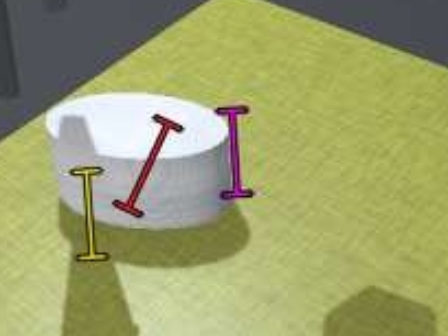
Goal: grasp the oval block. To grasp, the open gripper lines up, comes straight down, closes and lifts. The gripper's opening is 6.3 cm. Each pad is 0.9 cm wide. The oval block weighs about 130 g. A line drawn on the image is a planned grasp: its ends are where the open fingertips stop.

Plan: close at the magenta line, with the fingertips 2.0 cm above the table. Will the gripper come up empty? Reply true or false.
true
